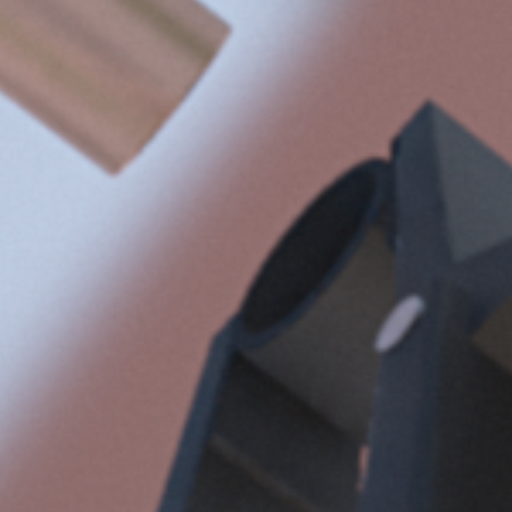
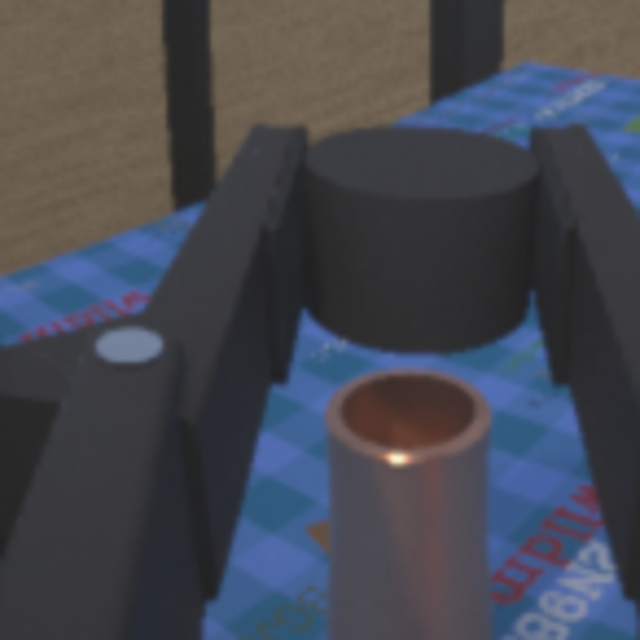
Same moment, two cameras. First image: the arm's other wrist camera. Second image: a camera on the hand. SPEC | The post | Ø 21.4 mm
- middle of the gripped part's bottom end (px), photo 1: (308, 249)
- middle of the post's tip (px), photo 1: (173, 102)
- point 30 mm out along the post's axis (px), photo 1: (380, 263)
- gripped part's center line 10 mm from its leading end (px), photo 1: (377, 303)
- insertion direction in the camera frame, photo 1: [-0.76, -0.62, -0.16]
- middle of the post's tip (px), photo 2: (408, 409)
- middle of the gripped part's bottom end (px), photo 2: (416, 303)
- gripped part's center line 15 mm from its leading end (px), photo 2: (421, 184)
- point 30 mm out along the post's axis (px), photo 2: (407, 207)
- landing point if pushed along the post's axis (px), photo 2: (416, 442)
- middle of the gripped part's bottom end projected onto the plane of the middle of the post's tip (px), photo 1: (156, 131)

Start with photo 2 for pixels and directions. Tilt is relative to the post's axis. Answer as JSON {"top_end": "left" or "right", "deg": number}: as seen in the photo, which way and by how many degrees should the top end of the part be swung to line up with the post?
{"top_end": "left", "deg": 2}

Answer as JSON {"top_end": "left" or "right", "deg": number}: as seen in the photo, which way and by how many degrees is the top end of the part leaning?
{"top_end": "right", "deg": 2}

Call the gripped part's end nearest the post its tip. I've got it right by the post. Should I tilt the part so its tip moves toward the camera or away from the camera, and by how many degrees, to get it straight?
Tip away from the camera, 3°

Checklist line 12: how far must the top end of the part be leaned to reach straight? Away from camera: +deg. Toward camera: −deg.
-3°

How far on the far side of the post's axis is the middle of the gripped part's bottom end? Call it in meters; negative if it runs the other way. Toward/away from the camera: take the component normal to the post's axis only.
-0.0074
